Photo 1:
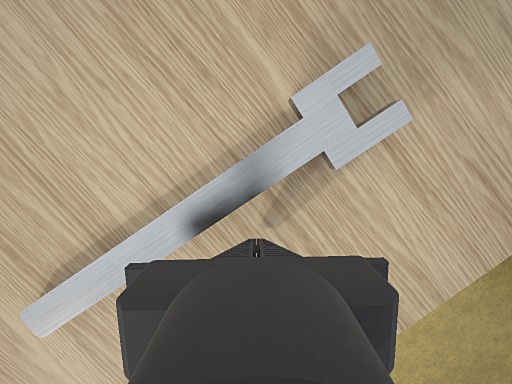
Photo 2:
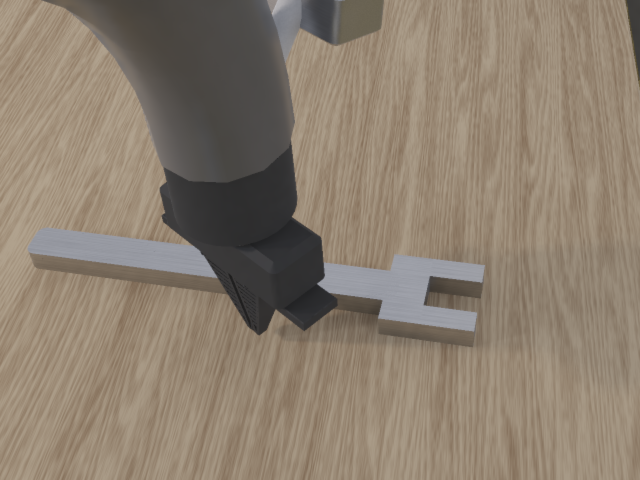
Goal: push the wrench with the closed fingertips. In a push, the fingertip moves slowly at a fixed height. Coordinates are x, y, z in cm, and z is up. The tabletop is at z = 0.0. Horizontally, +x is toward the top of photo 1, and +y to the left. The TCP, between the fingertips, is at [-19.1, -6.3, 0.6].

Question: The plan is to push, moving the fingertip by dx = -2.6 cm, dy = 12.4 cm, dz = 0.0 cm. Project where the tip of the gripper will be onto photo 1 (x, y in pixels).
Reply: [67, 281]

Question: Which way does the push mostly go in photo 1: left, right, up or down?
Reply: left

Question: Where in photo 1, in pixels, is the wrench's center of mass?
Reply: [215, 199]

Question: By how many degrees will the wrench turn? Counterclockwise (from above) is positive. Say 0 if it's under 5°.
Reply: -9
